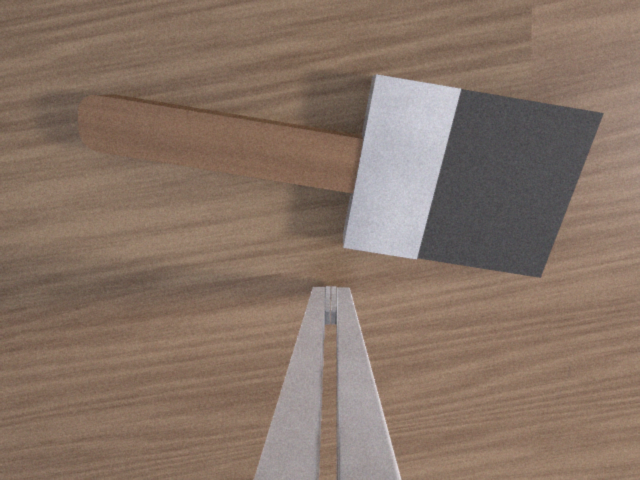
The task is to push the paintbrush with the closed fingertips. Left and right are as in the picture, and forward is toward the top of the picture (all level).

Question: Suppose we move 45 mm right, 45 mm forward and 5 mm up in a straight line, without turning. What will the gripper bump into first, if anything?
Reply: The paintbrush
